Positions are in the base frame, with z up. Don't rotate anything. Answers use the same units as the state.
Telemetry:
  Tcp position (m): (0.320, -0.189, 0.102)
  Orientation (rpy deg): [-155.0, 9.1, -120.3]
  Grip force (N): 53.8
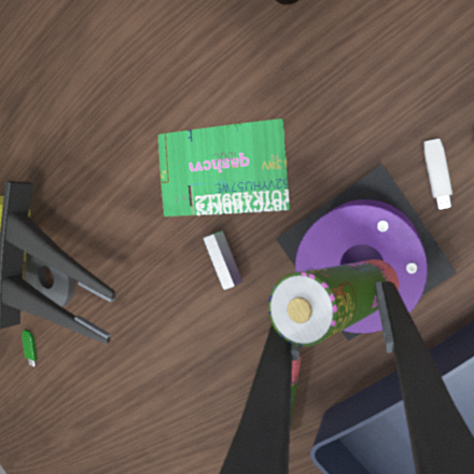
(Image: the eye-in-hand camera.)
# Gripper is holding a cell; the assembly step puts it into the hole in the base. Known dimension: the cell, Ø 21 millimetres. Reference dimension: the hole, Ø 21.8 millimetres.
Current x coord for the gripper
0.320 m
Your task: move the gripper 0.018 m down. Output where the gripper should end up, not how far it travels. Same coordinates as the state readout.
(0.320, -0.189, 0.084)
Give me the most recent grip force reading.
53.8 N
